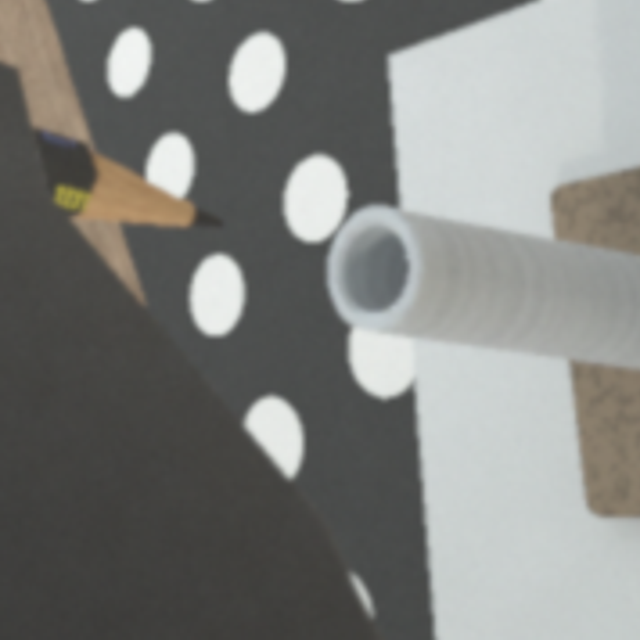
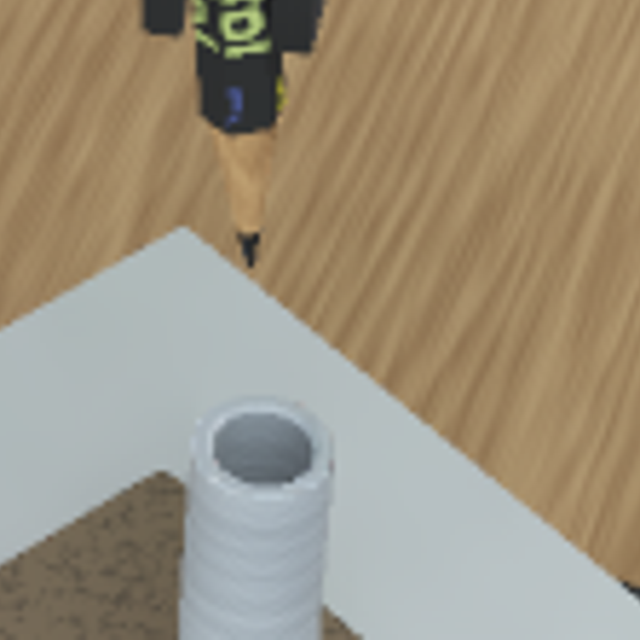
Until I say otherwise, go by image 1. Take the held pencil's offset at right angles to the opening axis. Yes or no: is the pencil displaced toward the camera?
Yes
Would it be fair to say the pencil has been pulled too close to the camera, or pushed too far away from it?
pulled
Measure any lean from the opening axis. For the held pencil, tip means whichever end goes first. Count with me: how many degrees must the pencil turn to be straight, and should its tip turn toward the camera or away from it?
3 degrees, toward the camera.
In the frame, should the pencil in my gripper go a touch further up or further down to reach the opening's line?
down
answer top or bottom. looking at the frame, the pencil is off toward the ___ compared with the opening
top
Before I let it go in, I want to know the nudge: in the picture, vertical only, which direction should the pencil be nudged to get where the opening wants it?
Down
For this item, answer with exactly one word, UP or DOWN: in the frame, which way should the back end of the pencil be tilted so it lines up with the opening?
DOWN
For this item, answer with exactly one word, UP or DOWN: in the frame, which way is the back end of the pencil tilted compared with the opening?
UP
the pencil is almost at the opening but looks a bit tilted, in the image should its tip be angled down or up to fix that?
its tip should be angled up.
